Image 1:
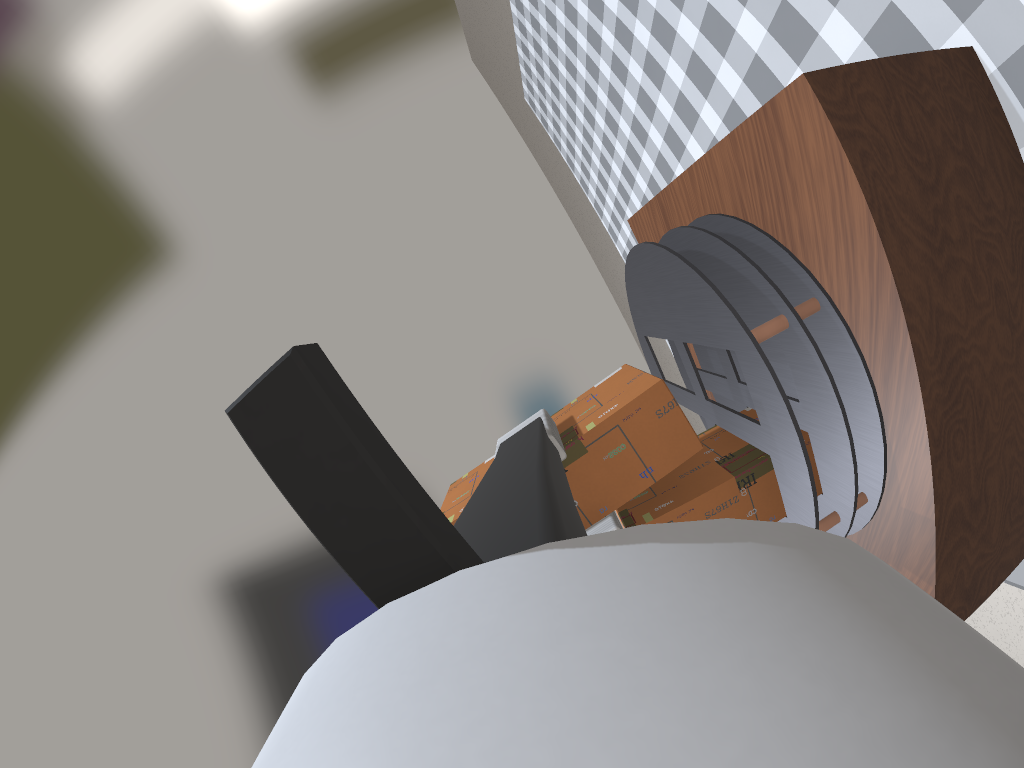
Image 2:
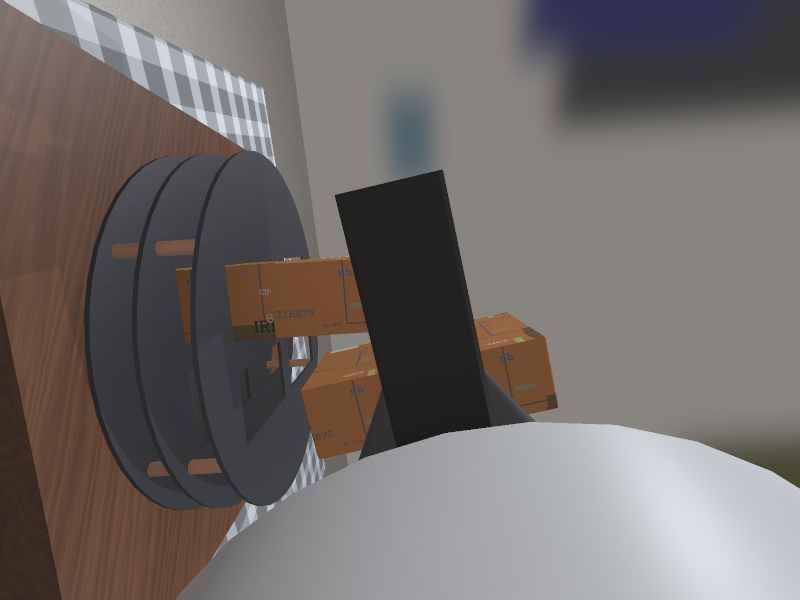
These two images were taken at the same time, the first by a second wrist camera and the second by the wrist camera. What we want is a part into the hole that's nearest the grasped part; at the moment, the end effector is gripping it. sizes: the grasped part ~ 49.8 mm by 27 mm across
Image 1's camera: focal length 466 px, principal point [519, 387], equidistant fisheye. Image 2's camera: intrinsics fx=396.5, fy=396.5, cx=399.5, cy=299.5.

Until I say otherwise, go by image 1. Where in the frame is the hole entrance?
[718, 379]
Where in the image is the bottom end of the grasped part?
[661, 400]
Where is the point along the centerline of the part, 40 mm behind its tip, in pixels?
[570, 463]
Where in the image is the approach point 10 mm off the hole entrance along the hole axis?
[696, 390]
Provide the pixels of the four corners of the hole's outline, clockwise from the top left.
[682, 342], [734, 350], [760, 425], [705, 400]
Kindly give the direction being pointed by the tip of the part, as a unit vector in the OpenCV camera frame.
[0.82, -0.57, -0.08]
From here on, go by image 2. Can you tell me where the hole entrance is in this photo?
[265, 386]
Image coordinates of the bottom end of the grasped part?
[322, 399]
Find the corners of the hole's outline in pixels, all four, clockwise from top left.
[238, 374], [279, 341], [285, 395], [247, 446]
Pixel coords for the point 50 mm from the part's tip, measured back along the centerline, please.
[437, 373]
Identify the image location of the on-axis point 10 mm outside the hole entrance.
[288, 385]
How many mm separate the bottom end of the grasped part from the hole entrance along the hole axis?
25.6 mm
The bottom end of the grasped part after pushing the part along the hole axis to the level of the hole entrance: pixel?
[262, 402]
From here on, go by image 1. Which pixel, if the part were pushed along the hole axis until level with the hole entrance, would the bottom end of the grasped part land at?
[720, 369]
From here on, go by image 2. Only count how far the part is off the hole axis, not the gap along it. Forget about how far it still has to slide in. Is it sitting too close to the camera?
Yes
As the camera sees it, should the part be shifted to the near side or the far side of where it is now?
the far side
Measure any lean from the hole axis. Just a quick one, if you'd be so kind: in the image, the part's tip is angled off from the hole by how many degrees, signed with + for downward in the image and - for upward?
+9°
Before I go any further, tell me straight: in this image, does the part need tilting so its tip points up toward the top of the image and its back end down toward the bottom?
Yes
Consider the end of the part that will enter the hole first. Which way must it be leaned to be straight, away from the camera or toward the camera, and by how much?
Toward the camera, 3°
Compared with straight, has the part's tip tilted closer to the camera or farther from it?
Farther from the camera.
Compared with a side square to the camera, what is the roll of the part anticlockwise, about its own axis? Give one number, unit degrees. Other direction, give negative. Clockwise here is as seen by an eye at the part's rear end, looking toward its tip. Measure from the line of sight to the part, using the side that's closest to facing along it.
+19
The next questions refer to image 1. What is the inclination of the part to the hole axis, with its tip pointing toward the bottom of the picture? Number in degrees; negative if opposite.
-9
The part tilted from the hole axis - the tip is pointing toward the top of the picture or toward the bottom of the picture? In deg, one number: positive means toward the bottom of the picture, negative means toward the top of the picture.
-9
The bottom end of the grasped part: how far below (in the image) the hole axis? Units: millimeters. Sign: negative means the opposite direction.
-2.8
